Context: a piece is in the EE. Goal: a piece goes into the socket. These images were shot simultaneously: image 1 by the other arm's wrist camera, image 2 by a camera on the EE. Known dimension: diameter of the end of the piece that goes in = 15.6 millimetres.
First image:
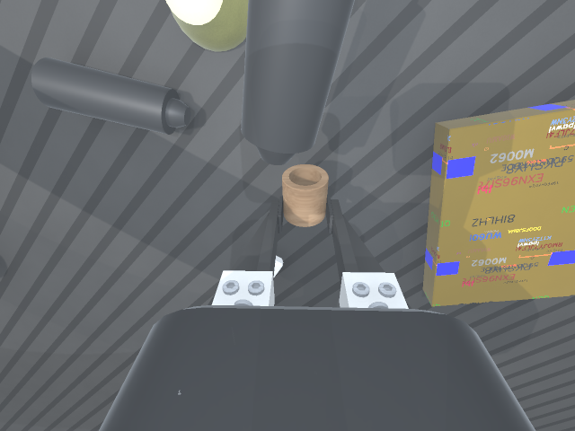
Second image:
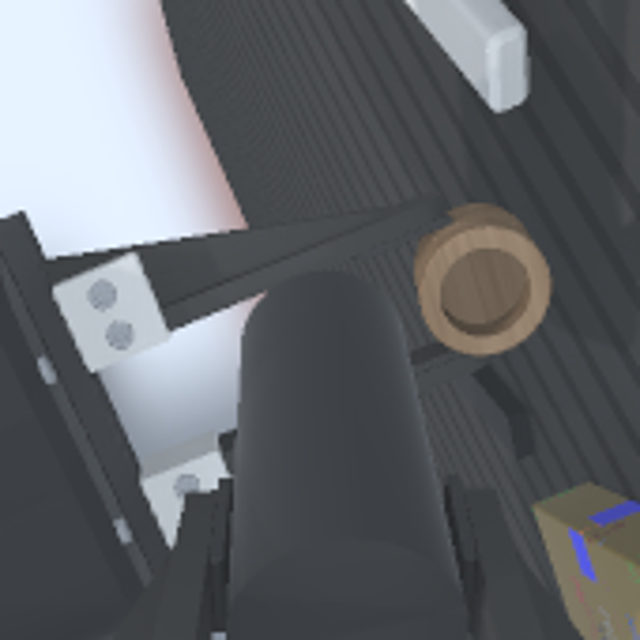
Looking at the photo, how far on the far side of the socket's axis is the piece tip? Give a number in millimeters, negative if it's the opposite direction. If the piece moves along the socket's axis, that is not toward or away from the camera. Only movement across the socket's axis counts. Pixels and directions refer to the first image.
-26.0
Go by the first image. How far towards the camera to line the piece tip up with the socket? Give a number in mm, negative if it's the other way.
-26.0
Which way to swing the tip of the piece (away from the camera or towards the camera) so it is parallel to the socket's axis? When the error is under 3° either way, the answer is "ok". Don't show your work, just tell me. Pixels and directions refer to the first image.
ok
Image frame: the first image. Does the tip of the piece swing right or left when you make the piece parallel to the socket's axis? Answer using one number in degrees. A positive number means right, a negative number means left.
11.7
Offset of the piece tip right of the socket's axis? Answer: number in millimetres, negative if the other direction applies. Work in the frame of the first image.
-12.6
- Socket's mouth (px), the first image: x=305, y=176
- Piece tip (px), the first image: x=274, y=157
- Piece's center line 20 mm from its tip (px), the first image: x=284, y=101
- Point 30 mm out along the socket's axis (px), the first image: x=306, y=116
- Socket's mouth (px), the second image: x=485, y=293
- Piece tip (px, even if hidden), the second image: x=319, y=320
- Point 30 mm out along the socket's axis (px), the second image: x=504, y=339
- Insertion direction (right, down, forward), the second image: [0.10, -0.45, 0.89]
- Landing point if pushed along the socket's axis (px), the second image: x=324, y=283
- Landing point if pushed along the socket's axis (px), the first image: x=278, y=211
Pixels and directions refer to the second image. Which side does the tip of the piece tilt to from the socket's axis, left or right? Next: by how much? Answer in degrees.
Left, 4.2°
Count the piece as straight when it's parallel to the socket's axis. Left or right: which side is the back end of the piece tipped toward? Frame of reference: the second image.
Right
